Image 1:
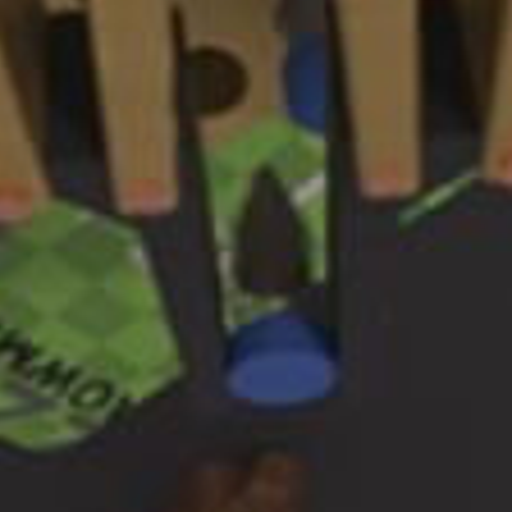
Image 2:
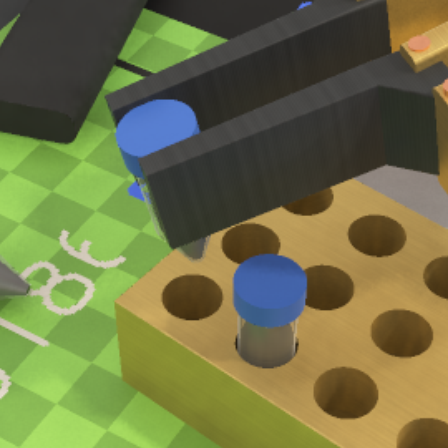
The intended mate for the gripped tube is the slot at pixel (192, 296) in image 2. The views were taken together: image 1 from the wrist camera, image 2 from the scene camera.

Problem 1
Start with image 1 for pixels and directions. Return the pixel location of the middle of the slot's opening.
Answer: (206, 83)
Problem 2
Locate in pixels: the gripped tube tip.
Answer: (265, 168)
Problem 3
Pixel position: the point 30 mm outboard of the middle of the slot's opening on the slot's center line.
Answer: (218, 191)
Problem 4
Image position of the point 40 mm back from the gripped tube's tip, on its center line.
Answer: (282, 372)
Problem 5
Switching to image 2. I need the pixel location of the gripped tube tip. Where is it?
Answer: (197, 257)
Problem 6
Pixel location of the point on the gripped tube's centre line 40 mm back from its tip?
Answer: (156, 131)
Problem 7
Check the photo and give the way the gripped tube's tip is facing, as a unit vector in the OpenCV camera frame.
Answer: [0.19, 0.57, 0.80]
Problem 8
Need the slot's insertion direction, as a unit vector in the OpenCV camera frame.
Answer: [-0.01, 0.61, 0.80]
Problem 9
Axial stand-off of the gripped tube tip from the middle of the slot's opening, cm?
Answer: 2.38 cm
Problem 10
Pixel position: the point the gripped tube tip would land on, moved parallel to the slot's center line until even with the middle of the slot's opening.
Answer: (198, 321)
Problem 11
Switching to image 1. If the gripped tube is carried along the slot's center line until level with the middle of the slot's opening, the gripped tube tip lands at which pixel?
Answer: (252, 85)
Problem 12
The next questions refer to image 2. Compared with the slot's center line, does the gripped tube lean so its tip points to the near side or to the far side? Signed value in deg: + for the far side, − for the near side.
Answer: 1
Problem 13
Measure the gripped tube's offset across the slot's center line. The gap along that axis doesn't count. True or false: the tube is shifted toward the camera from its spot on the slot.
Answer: True
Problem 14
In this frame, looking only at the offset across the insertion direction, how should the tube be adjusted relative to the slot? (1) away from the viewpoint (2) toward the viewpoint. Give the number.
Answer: 1
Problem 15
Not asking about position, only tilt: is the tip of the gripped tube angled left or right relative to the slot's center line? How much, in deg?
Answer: right, 11°
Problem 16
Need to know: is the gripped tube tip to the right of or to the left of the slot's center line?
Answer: right
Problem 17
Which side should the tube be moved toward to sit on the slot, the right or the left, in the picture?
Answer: left
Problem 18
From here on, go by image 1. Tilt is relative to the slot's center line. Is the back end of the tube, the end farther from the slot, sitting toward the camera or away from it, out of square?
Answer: Away from it
